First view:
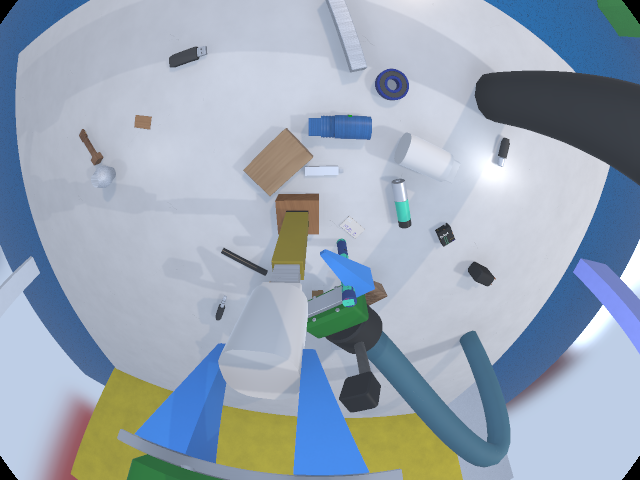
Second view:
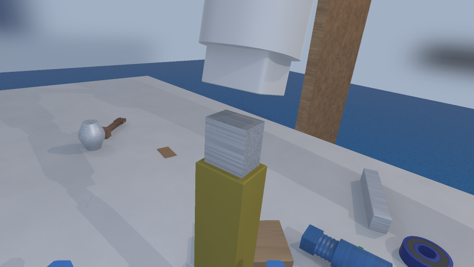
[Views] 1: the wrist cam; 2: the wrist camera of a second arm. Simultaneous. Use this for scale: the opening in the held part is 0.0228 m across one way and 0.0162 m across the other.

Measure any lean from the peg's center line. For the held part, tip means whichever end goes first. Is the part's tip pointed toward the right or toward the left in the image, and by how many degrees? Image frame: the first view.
Toward the right, 4°
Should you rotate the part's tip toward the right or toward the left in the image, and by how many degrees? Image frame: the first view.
Toward the left, 4°
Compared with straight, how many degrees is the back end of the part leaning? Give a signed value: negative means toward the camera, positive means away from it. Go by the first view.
-11°
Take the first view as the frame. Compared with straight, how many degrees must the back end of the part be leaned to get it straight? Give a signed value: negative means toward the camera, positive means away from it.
+11°
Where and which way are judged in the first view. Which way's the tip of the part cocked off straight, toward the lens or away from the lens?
Away
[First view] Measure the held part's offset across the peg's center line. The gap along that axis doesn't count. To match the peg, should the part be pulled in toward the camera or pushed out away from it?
Pushed out
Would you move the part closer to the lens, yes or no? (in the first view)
No
